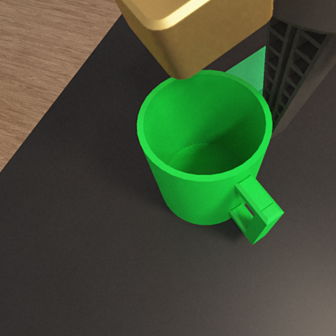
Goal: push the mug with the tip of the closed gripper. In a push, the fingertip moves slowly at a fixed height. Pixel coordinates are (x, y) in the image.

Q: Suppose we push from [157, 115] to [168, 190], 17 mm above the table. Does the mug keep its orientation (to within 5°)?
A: No

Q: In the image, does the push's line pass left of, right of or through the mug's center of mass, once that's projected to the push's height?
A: Left of it

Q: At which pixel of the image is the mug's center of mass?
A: [209, 166]

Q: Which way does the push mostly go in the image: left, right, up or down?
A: down
